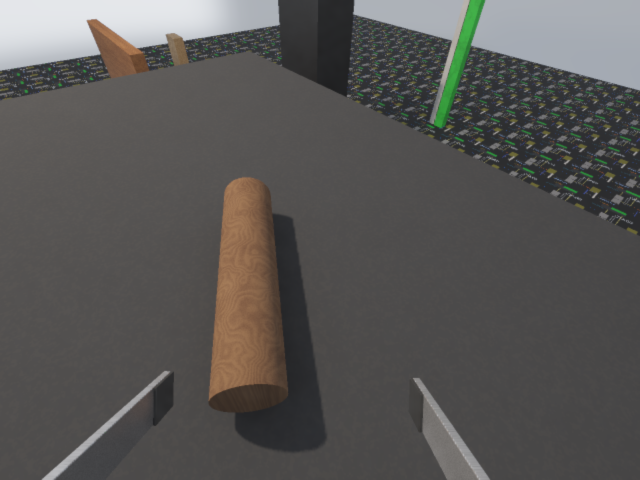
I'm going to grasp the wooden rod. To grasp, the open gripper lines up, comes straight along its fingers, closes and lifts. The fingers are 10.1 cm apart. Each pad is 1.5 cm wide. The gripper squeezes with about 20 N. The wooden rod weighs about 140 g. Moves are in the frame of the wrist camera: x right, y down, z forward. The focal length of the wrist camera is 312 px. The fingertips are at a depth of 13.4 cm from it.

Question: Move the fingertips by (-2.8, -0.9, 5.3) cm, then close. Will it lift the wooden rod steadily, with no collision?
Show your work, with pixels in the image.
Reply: Open fingertips: (168, 331) and (337, 335)
Their height above the table: 2.7 cm
Way in: clear.
The fingers overlap it by 2.8 cm from their tips.
Width at the pads: 4.1 cm
Once gripped, the pads press on it about 15° from head-on.
Weight: about 140 g
Center of mass: (248, 270)
The pads can hold that.
Answer: Yes.
